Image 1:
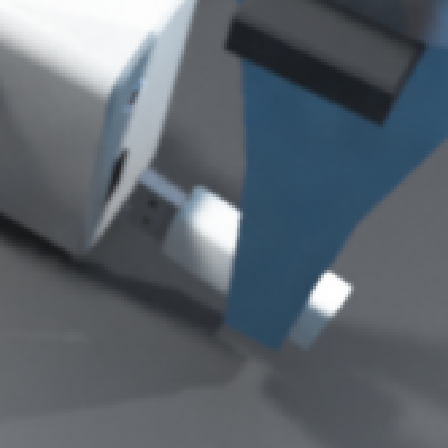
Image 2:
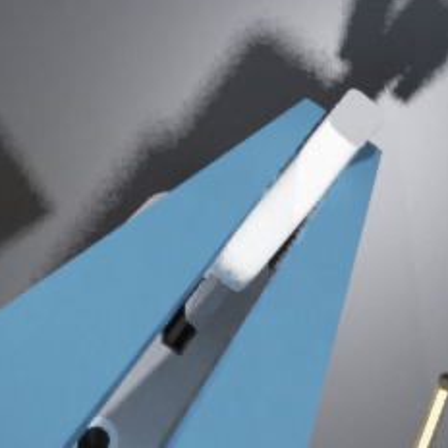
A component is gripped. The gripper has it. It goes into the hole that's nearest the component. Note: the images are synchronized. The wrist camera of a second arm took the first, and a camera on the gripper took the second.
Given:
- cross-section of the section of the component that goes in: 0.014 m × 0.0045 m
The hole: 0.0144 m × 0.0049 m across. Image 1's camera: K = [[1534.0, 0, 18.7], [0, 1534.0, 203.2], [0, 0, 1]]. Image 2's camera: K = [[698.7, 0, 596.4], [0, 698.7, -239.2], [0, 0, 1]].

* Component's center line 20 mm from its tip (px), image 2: (283, 203)
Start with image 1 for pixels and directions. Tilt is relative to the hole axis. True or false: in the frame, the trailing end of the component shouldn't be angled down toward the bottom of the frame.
True
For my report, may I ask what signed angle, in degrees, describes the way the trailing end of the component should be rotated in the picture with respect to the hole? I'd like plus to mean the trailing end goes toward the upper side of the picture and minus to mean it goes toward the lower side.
+5.0°
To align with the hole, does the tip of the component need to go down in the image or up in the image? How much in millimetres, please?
0.4 mm up
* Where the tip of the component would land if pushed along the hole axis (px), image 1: (114, 177)
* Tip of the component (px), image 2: (208, 293)
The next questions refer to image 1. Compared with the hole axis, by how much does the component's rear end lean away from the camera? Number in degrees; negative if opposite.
0.7
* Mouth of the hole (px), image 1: (116, 175)
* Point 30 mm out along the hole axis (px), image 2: (291, 173)
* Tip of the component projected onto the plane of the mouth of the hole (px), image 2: (193, 314)
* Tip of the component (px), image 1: (136, 189)
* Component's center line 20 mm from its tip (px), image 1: (231, 254)
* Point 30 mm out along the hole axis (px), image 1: (267, 259)
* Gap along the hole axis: 4.4 mm
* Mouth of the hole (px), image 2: (191, 310)
